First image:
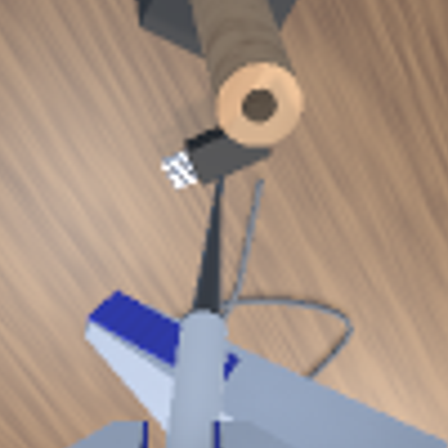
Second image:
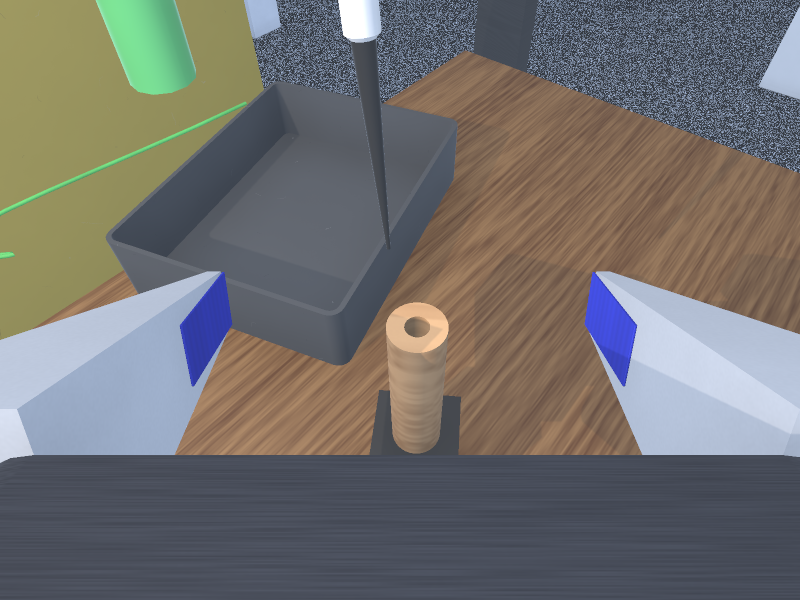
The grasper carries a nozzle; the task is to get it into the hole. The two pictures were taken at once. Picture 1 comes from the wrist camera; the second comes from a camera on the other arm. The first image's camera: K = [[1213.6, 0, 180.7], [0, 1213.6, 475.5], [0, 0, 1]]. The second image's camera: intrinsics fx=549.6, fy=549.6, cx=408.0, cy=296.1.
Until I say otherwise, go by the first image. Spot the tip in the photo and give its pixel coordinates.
(220, 176)
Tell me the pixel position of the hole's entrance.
(259, 105)
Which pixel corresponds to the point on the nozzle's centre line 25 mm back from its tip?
(213, 245)
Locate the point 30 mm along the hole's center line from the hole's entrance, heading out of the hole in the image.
(280, 175)
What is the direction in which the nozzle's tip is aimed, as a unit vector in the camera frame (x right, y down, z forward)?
[0.07, -0.65, 0.75]
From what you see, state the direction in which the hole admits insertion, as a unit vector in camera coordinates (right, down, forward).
[-0.07, -0.64, 0.76]
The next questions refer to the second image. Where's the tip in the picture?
(388, 248)
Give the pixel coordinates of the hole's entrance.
(417, 326)
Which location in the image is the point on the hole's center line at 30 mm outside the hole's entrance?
(418, 248)
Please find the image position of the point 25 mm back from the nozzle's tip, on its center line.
(377, 157)
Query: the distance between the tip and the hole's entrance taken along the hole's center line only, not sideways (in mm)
22.3
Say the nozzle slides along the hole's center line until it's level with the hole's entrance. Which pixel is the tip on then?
(391, 304)
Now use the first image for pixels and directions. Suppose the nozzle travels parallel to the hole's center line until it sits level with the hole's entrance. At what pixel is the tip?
(209, 125)
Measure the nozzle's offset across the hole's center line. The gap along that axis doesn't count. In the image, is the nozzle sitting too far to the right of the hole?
No
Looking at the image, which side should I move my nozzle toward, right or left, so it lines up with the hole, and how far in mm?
Right, 10.5 mm
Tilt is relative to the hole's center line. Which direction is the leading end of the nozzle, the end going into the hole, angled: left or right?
right
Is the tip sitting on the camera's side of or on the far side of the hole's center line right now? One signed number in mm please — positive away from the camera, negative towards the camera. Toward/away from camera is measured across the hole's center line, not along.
1.0
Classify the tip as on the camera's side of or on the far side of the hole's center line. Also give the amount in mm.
1.0 mm to the far side
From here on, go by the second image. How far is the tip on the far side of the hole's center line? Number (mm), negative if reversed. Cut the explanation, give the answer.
7.9
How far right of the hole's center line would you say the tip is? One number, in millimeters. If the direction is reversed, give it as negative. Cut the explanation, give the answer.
-7.0
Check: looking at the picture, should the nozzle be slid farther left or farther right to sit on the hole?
Farther right
